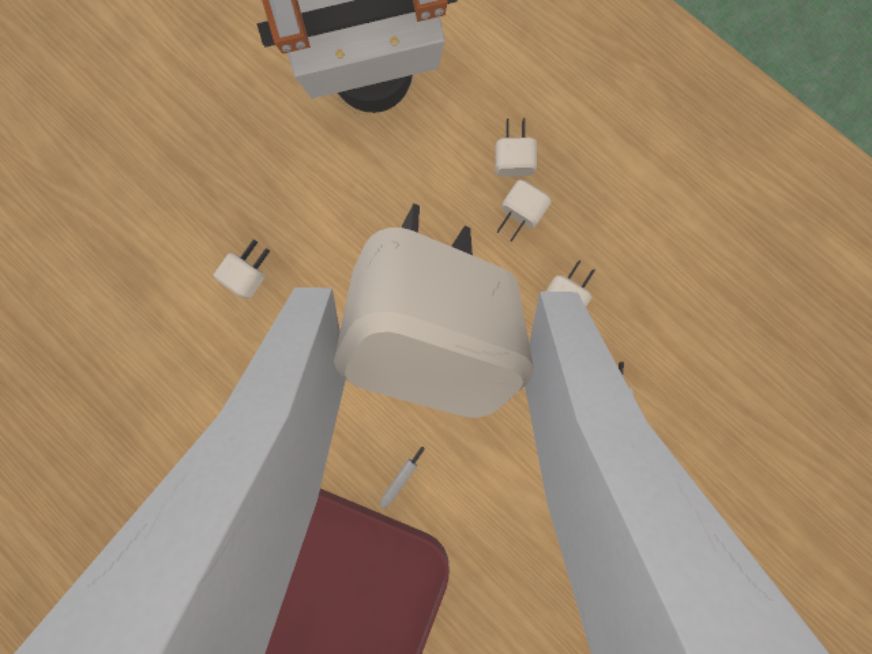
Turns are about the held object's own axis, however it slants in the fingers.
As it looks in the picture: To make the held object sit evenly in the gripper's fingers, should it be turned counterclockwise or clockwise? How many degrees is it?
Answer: Counterclockwise, 26 degrees
